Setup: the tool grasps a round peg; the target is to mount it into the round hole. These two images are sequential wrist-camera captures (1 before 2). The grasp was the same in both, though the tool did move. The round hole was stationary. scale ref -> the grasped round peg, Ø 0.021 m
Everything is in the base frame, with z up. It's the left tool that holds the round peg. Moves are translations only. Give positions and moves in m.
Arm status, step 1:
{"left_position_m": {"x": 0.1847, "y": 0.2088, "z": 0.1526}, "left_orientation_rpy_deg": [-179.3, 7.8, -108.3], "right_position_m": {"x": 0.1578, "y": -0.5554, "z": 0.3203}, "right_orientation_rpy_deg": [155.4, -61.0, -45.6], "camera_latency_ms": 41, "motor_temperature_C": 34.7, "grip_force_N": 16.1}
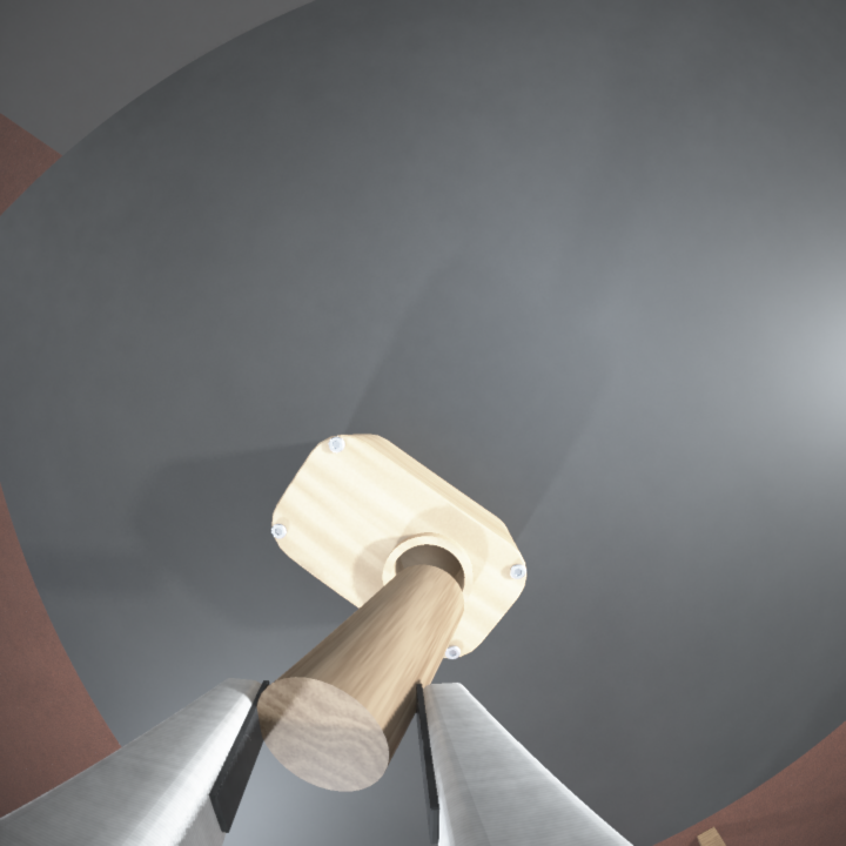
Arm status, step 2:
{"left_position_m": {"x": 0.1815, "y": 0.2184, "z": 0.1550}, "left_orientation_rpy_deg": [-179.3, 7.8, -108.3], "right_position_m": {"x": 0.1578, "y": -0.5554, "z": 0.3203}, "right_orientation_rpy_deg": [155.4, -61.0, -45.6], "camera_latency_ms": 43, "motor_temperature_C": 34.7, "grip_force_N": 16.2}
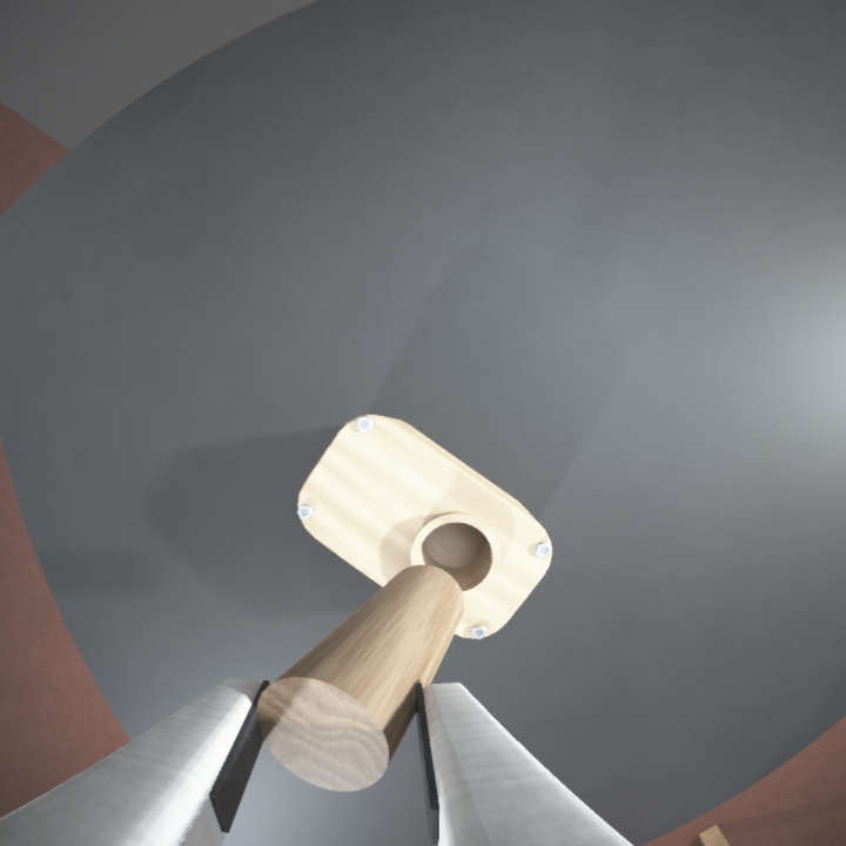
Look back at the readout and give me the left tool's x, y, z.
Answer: {"x": 0.1815, "y": 0.2184, "z": 0.1550}
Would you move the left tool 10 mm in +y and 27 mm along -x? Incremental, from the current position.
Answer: {"x": -0.0270, "y": 0.0100, "z": 0.0000}
